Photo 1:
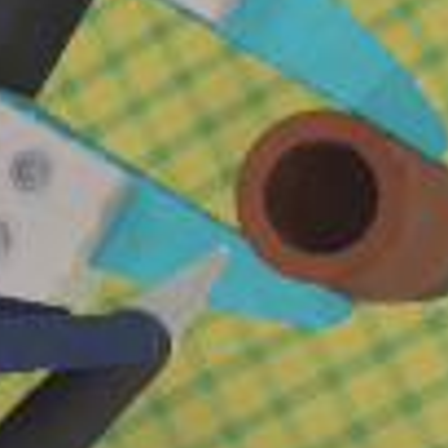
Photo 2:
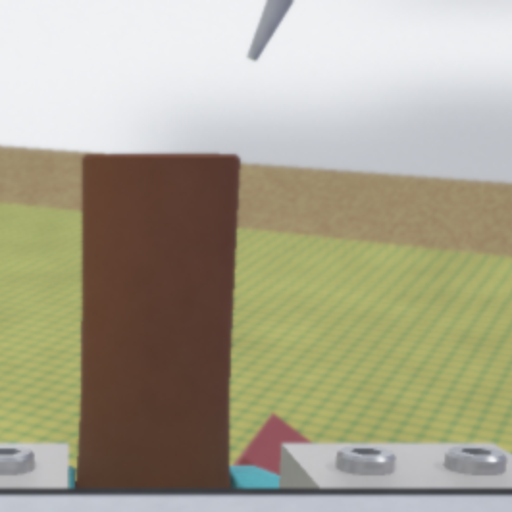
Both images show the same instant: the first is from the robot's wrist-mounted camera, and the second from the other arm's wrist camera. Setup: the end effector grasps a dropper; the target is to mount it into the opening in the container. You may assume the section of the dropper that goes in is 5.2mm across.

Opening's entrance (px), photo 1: [320, 196]
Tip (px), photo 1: [224, 250]
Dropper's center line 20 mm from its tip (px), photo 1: [128, 349]
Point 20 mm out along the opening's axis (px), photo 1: [287, 184]
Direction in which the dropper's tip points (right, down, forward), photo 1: [0.42, -0.38, 0.83]
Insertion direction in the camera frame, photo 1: [0.25, 0.00, 0.97]
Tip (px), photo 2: [251, 59]
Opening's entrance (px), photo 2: [160, 154]
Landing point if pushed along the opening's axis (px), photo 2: [246, 153]
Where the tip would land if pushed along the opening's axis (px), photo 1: [240, 252]

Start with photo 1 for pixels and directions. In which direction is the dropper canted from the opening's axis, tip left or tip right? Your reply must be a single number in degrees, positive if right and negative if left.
+12

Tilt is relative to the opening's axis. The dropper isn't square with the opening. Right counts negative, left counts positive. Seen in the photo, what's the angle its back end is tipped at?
12°

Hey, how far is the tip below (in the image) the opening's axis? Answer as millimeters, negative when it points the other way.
+4.7

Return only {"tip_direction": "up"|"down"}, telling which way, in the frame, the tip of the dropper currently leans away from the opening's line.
{"tip_direction": "up"}

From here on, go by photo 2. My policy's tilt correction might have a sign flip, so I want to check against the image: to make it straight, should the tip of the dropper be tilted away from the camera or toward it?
The tip should be tilted away from the camera.

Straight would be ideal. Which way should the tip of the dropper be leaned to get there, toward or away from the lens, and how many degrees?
Away from the lens, 5°

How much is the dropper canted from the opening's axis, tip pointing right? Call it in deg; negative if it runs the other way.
-25

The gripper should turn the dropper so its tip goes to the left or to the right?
So the tip goes to the right.
